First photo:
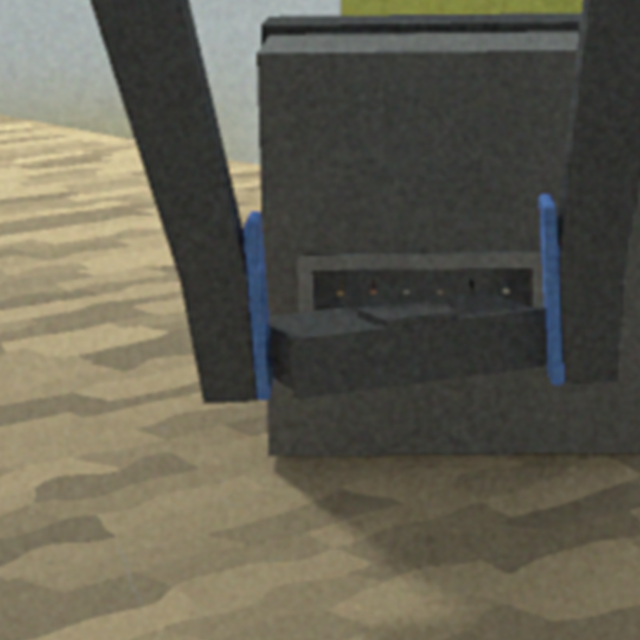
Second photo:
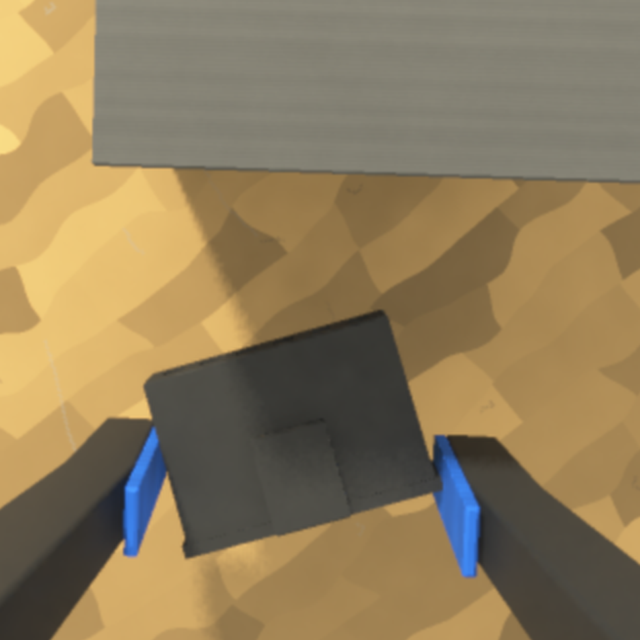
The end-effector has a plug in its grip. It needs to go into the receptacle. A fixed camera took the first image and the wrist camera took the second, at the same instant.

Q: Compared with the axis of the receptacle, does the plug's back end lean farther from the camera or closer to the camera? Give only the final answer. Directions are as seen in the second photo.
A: closer
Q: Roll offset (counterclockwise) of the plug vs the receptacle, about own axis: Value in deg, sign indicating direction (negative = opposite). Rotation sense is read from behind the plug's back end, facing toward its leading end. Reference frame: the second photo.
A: 3
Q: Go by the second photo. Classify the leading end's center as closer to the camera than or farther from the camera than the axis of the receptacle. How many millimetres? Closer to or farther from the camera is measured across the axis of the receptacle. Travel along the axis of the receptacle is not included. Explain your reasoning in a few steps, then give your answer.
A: The second photo: leading end at (265, 345), receptacle at (324, 166)
The first photo: leading end at (373, 329), receptacle at (423, 293)
Let g be the gap along the axis, d the offset away from the second photo's camera, and s the offset to the right in the second photo
s ≈ -8.4 mm
In the second photo it looks 28.4 mm out along the axis: 1.0 g - 0.05 d = 28.4
In the first photo it looks 5.6 mm out along the axis: 0.23 g + 0.97 d - 0.03 s = 5.6
Solving: g = 28.3 mm, d = -1.2 mm
Final answer: 1.2 mm closer
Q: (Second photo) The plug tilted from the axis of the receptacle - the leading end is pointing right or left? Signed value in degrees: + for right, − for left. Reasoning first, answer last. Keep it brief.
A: Leading end at (265, 345)
20 mm back along its center line: (301, 470)
If it were straight, that would be at (261, 470)
The difference has a component of 40.0 px right
At about 6.39 px/mm, that's 40.0 / 6.39 = 6.3 mm
Its back end leans asin(6.3 / 20) = 18° that way, so its leading end points left
Final answer: -18
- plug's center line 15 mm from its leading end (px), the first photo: (400, 341)
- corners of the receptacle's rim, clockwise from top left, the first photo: (312, 269), (533, 267), (533, 317), (313, 320)
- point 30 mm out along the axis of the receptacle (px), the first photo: (424, 335)
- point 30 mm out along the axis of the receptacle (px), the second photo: (318, 356)
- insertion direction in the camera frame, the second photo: [0.03, -1.00, -0.04]
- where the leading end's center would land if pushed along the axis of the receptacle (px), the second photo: (271, 165)
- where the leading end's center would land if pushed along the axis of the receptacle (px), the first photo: (376, 290)
